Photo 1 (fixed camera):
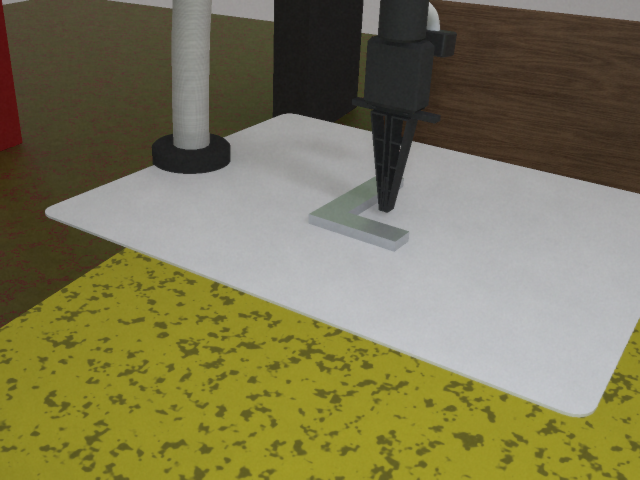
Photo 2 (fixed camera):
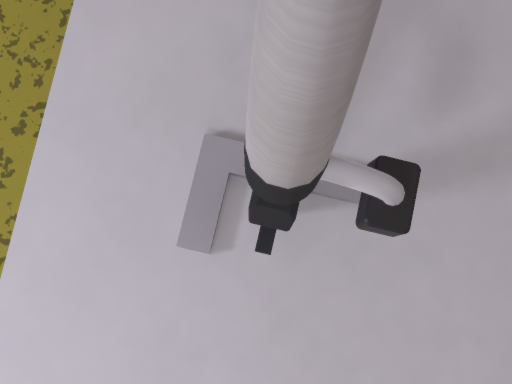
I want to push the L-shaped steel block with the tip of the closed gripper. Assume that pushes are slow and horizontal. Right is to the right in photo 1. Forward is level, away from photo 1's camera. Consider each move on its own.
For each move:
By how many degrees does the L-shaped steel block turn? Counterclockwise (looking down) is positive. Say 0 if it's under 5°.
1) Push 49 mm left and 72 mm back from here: -10
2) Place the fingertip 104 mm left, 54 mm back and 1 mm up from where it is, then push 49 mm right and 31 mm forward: 0
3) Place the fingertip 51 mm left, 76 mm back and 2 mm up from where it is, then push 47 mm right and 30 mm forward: 18
